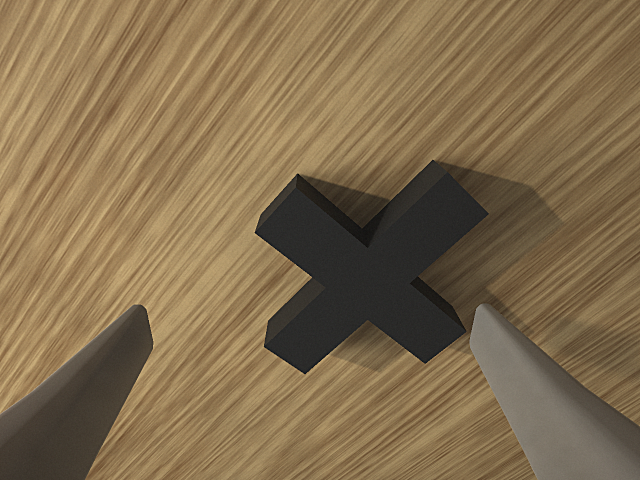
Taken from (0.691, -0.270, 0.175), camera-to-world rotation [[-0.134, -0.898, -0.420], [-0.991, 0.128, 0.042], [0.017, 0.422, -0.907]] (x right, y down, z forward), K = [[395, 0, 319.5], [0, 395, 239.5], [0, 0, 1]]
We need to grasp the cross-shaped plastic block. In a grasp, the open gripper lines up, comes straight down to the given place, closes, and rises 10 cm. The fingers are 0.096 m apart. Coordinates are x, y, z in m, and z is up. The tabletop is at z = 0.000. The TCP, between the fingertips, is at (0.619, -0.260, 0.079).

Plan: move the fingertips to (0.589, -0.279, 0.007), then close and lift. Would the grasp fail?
No.
